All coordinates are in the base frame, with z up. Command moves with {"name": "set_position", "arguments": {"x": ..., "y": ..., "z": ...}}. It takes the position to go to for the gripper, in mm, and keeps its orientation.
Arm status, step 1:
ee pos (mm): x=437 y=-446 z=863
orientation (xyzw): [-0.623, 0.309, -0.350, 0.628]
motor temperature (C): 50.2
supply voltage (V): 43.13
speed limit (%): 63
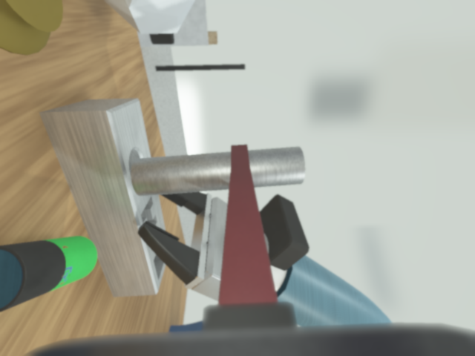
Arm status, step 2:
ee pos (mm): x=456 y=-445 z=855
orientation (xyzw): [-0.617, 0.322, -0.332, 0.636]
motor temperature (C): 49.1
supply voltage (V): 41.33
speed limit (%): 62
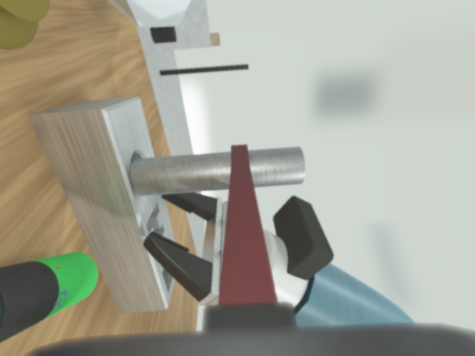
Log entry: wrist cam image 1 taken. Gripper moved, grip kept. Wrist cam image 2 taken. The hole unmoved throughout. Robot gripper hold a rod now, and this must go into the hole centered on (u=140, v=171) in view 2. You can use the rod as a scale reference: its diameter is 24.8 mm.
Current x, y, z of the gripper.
x=456 y=-445 z=855
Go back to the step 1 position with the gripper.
{"name": "set_position", "arguments": {"x": 437, "y": -446, "z": 863}}
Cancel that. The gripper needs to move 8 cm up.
{"name": "set_position", "arguments": {"x": 456, "y": -445, "z": 935}}
